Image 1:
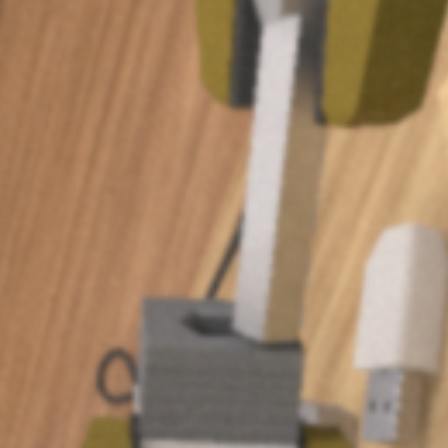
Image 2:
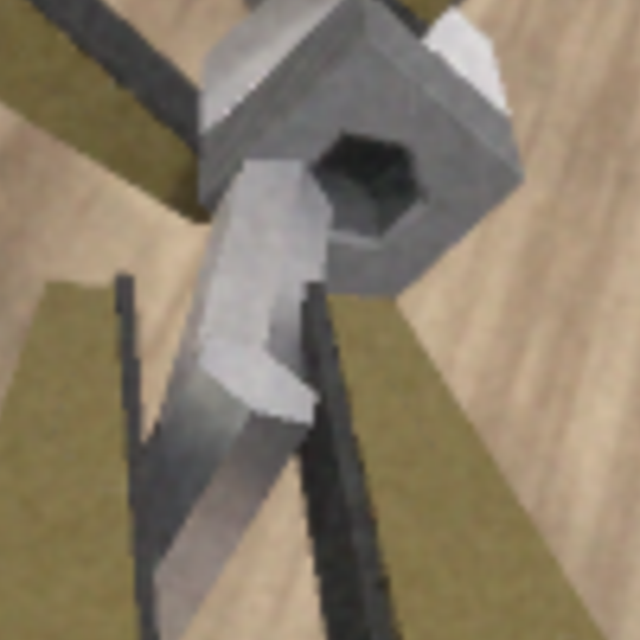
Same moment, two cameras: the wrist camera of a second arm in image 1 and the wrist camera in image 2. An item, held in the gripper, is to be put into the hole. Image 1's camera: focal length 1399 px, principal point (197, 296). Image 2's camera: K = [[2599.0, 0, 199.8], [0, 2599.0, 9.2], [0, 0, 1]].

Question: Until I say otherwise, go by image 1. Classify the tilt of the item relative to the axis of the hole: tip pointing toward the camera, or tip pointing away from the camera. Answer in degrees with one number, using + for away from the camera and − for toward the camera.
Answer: 7

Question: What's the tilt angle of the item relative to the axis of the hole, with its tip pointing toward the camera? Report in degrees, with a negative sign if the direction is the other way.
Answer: -7

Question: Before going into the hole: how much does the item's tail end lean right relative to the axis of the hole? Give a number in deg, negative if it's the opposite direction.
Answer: 1

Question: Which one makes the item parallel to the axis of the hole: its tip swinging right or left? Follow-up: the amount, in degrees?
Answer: Right, 1°

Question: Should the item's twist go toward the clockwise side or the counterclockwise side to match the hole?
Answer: clockwise

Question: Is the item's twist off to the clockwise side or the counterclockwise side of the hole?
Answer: counterclockwise

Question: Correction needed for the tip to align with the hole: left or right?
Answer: Left

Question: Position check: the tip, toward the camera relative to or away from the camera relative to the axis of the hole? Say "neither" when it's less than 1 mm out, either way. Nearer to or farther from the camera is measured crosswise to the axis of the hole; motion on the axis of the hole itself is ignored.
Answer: Toward

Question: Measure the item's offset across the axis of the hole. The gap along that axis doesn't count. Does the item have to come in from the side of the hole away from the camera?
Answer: No
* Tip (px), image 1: (267, 328)
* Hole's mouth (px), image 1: (220, 323)
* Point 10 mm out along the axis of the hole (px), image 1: (228, 227)
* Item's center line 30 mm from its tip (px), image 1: (302, 28)
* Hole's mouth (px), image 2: (362, 190)
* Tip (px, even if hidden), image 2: (275, 206)
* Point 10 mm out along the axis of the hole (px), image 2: (370, 261)
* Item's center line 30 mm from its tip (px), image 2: (231, 404)
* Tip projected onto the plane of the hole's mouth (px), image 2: (275, 199)
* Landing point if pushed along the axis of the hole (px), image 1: (266, 338)
